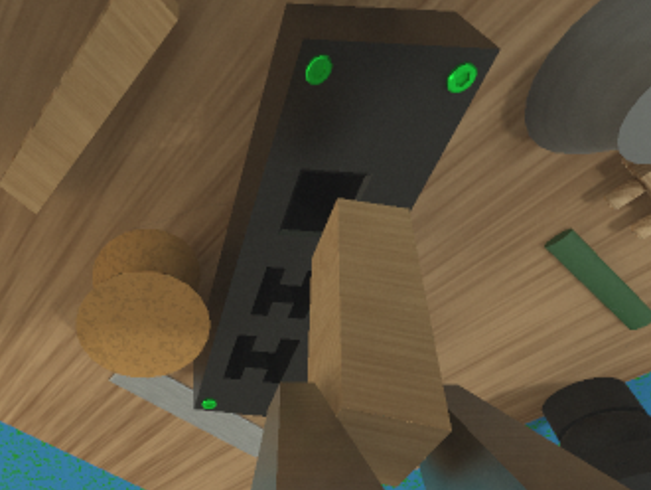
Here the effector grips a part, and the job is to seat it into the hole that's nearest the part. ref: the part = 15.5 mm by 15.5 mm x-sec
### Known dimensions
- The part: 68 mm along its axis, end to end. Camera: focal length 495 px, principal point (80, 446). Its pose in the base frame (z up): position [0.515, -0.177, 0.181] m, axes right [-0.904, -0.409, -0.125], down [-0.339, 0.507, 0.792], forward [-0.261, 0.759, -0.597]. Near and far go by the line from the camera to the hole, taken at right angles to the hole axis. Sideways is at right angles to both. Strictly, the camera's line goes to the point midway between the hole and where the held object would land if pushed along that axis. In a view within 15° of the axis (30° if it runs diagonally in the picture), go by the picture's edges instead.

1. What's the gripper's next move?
Tilt the part's rear end 8° to the right and 6° away from the viewer, pivoting on its tip. Shift the part 0.51 cm to the left and 0.59 cm away from the viewer. Then guide it straight in.

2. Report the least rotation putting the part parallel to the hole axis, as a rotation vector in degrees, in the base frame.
[4, -9, 0]

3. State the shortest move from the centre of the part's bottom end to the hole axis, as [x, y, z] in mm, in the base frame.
[-2.8, 7.3, 0.0]

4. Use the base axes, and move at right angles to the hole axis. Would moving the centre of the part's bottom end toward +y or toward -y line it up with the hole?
+y

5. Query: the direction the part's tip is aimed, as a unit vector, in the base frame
[-0.16, -0.07, -0.99]

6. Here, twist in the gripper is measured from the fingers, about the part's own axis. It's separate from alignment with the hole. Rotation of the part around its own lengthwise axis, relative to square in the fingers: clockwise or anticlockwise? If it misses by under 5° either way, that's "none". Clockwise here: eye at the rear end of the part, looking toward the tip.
none
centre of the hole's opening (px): (322, 205)
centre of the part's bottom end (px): (357, 235)
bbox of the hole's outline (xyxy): [282, 173, 366, 235]
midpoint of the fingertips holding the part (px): (358, 393)
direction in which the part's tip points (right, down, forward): [0.29, -0.76, 0.58]
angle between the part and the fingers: 16°
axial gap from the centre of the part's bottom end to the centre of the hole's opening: 2.93 cm
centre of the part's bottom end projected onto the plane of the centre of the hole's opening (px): (335, 178)
